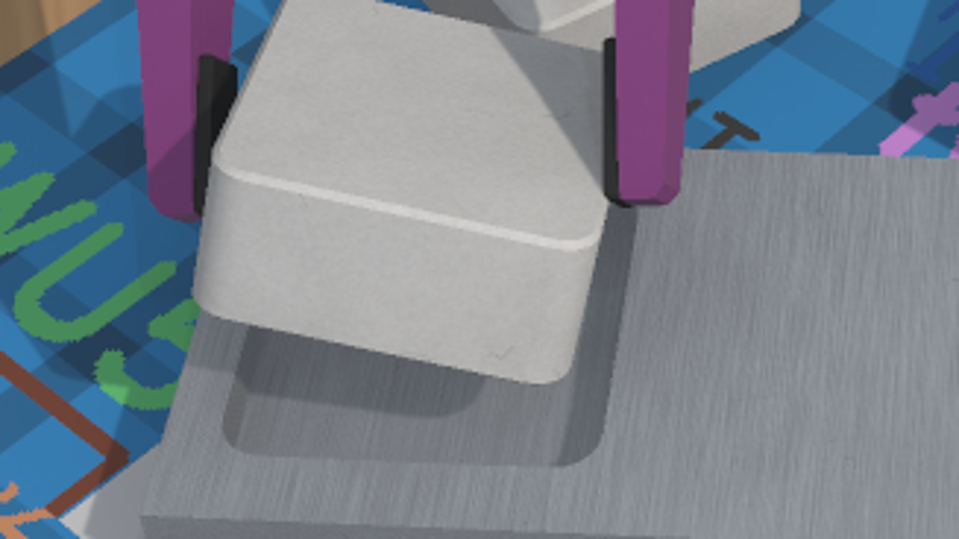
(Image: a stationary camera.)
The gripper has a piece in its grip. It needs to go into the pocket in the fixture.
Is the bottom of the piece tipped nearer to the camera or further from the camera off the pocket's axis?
nearer
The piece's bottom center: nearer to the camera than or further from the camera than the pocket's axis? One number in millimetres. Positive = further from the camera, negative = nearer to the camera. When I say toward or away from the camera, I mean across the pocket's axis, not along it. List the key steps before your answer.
Bottom at (409, 249), pocket at (437, 314)
Gap along the axis ≈ 10.7 mm
Pushed straight in, it lands at (418, 302)
Its miss has a component of 16.0 px further from the camera
Scale that way ≈ 5.45 px/mm
Offset = 16.0 / 5.45 = 2.9 mm
Final answer: 2.9
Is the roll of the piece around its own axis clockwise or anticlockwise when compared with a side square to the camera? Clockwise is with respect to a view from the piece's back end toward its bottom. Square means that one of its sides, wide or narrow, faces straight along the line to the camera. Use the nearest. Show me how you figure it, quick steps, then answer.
Across its bottom, its midline runs from (233, 211) to (582, 287)
Square to the camera, that would run from (231, 218) to (583, 279)
So it's rolled about 4° clockwise
Final answer: clockwise
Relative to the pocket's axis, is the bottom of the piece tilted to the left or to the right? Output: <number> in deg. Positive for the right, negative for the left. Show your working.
Bottom at (409, 249)
20 mm back along its center line: (432, 126)
If it were straight, that would be at (390, 146)
The difference has a component of 44.6 px to the right
At about 7.78 px/mm, that's 44.6 / 7.78 = 5.7 mm
Its back end leans asin(5.7 / 20) = 17° that way, so its bottom points to the left
Final answer: -17
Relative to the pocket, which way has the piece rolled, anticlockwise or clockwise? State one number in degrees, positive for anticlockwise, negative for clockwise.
-1
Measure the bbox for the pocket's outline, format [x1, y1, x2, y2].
[212, 174, 642, 469]
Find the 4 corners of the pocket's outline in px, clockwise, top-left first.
(291, 174), (642, 187), (597, 469), (212, 454)
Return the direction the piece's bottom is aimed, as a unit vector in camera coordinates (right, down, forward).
[-0.24, 0.84, 0.48]
